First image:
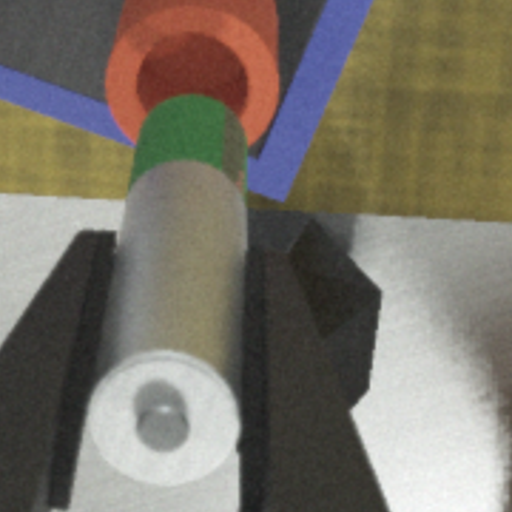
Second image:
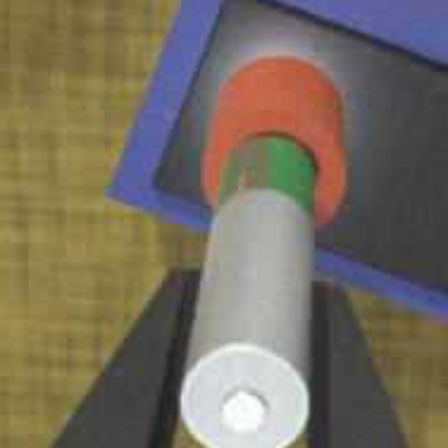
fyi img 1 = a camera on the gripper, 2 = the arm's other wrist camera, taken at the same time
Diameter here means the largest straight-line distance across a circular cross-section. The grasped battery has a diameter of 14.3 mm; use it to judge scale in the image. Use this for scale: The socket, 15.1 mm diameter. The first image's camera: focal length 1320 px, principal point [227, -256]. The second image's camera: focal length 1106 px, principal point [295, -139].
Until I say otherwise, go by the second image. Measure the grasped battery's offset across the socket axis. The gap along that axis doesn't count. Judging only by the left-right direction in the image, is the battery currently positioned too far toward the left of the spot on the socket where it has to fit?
Yes
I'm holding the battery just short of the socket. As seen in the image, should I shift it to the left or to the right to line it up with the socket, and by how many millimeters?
To the right, 0.9 mm
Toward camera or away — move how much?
3.9 mm away from the camera.
